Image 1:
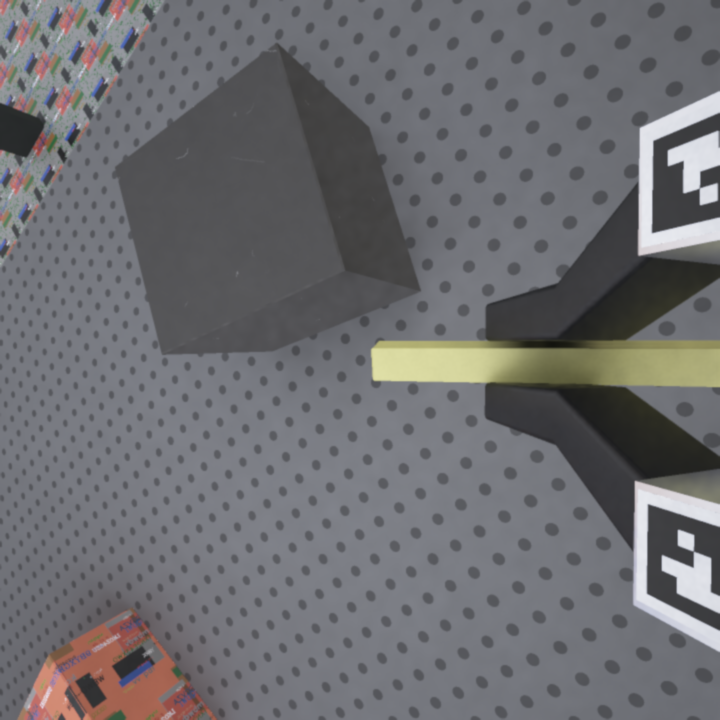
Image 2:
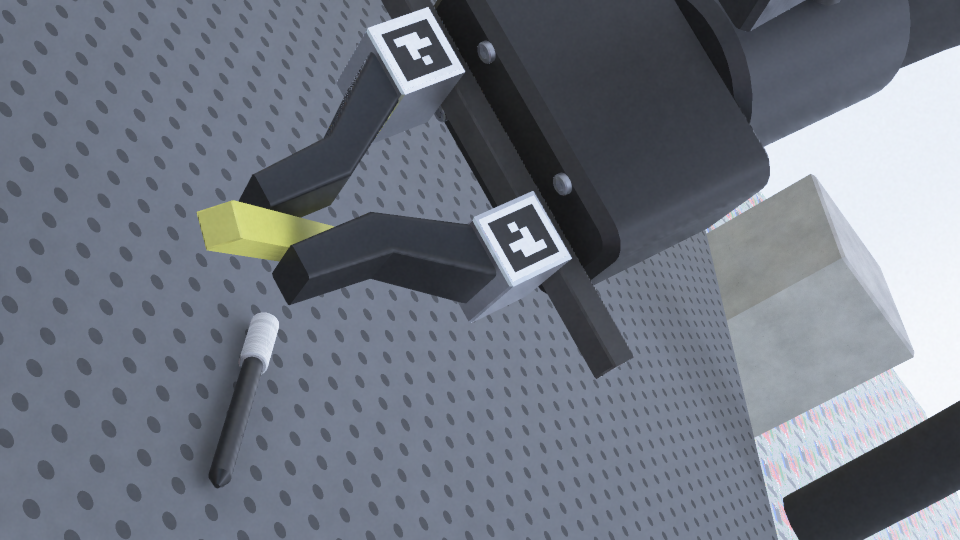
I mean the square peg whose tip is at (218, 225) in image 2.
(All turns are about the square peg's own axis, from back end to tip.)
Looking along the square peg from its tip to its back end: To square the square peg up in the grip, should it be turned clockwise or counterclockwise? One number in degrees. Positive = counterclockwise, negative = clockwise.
13
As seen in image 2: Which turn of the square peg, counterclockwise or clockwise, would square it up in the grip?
counterclockwise
